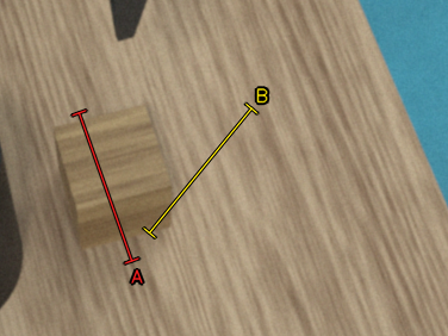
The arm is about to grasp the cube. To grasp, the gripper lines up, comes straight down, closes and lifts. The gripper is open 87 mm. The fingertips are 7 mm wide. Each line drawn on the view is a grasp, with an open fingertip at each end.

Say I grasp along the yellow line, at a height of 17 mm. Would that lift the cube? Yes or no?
No
